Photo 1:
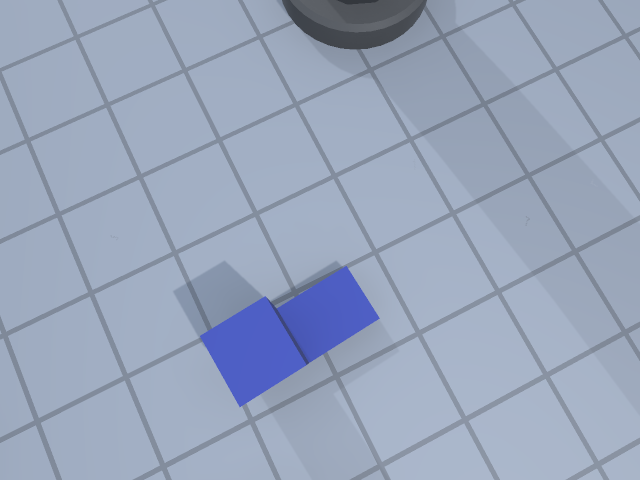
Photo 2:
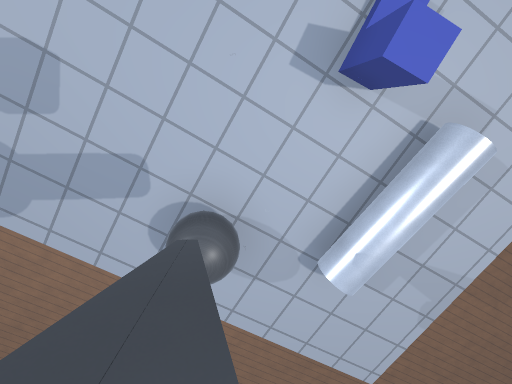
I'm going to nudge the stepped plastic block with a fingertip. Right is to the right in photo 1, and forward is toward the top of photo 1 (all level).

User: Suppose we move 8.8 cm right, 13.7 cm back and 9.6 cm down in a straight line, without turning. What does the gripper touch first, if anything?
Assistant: The steel rod
